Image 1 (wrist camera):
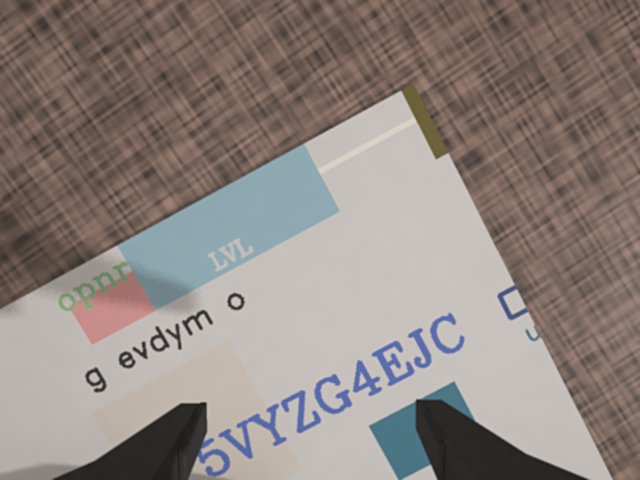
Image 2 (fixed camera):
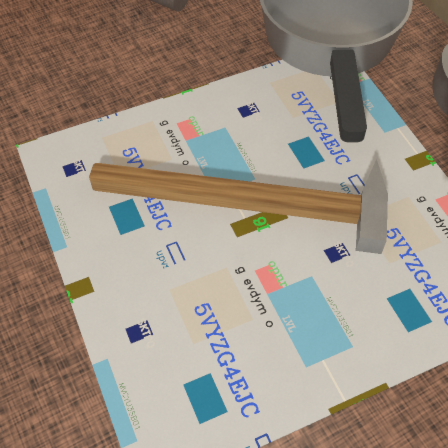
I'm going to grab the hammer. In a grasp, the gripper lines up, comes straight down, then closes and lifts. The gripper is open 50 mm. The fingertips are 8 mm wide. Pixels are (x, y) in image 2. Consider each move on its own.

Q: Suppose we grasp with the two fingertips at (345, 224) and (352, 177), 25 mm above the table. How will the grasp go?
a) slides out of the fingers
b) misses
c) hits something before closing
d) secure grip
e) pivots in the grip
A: b

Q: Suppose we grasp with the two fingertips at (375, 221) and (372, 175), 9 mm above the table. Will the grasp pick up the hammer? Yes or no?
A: No

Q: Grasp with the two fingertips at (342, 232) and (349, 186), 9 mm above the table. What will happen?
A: It's held firmly, and lifts cleanly.
